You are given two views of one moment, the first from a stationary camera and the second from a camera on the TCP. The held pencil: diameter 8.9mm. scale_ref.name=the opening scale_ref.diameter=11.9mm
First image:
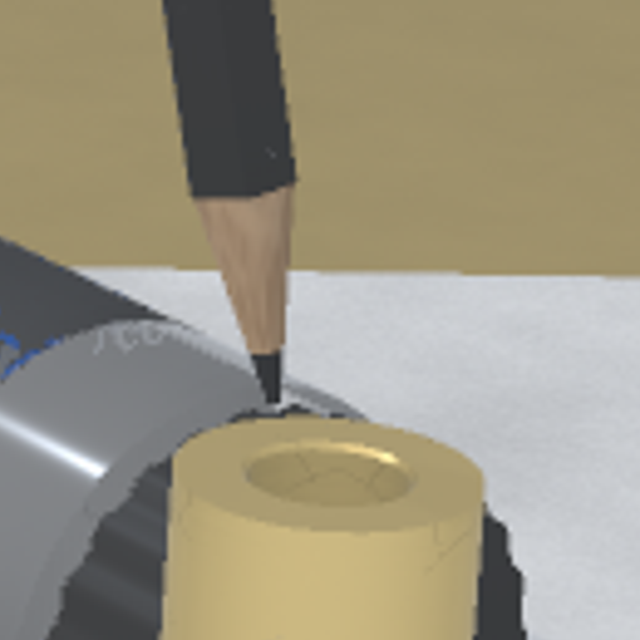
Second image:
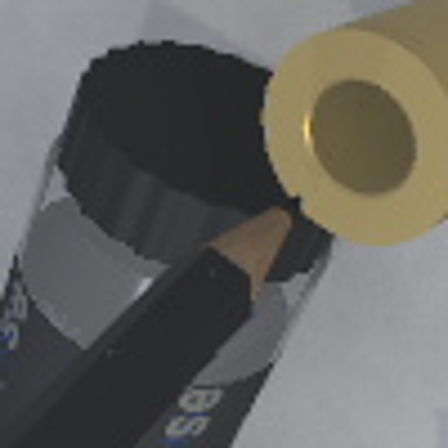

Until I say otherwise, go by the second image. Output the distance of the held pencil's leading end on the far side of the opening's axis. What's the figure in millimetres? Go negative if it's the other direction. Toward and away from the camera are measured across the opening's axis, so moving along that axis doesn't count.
9
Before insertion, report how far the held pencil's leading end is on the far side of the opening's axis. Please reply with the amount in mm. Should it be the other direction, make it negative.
9
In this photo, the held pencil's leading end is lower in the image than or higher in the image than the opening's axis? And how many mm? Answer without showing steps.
lower, 3 mm
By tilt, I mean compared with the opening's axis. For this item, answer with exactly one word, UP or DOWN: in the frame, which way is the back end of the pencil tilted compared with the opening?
DOWN
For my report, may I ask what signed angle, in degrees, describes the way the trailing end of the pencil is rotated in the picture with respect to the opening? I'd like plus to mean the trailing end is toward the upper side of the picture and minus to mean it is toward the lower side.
-11.2°
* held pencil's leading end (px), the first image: (273,402)
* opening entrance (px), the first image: (329,473)
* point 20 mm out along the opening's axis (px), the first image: (348,209)
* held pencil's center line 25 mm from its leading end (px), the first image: (227,77)
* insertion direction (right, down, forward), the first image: [-0.07, 0.96, 0.27]
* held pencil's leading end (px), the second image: (298,199)
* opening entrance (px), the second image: (358,139)
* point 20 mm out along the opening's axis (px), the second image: (244,196)
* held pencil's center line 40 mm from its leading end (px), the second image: (77,430)
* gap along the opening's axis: 2 mm
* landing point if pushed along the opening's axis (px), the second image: (309,193)
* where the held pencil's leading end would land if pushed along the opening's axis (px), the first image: (271,430)
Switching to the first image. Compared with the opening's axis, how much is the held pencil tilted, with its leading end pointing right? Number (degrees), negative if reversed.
11.4
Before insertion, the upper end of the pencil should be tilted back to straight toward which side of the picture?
Right
